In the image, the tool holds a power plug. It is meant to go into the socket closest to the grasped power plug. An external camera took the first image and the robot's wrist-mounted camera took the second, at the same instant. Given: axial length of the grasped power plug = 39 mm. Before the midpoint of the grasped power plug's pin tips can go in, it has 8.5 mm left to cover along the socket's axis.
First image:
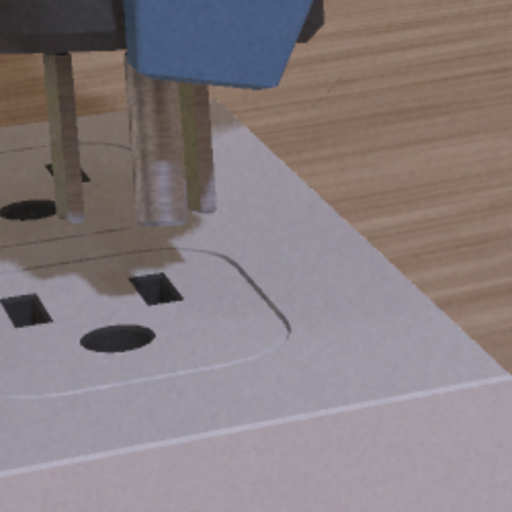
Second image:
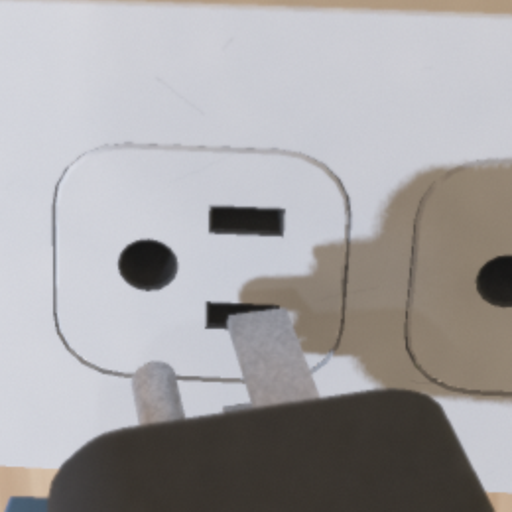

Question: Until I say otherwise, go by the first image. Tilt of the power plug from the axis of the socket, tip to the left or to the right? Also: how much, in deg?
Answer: 2° left

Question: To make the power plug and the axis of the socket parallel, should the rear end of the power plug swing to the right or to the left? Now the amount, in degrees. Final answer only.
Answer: 2° left

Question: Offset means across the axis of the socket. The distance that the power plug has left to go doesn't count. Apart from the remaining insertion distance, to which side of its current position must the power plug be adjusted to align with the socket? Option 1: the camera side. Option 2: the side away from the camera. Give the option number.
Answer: 1

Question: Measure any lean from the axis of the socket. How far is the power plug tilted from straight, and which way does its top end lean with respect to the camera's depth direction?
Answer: 14 degrees, top end away from the camera

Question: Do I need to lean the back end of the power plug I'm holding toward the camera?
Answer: Yes.
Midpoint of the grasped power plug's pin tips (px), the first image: (148, 220)
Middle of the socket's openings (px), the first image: (103, 317)
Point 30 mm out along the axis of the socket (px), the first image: (64, 3)
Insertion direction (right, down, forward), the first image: [0.02, 0.90, 0.44]
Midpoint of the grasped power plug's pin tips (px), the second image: (206, 367)
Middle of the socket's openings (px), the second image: (199, 267)
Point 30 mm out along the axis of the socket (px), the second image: (198, 510)
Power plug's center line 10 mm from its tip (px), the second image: (229, 453)
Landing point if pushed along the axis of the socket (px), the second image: (206, 308)
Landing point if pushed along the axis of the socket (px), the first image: (158, 304)

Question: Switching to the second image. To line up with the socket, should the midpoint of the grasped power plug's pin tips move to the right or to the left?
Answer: Left

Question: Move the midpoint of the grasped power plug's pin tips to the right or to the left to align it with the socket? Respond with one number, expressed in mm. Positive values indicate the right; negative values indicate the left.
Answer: -0.8
